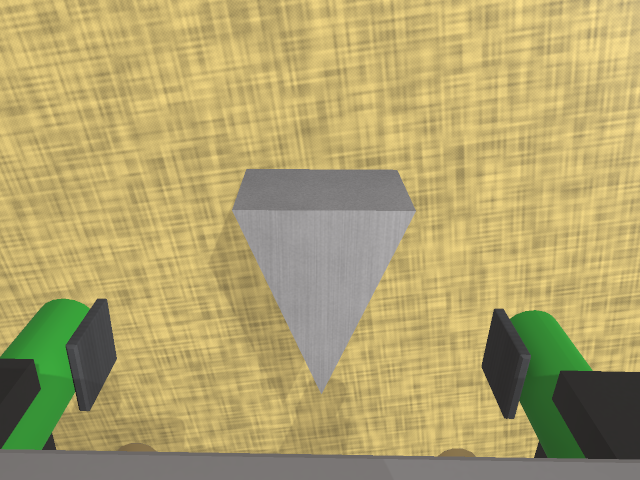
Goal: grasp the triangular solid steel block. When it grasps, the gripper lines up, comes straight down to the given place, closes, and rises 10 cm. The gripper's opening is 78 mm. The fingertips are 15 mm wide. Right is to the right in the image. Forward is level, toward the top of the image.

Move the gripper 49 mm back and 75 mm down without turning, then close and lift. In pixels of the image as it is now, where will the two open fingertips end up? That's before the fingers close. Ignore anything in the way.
(203, 318) and (410, 323)

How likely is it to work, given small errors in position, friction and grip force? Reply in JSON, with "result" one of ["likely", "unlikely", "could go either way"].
{"result": "could go either way"}
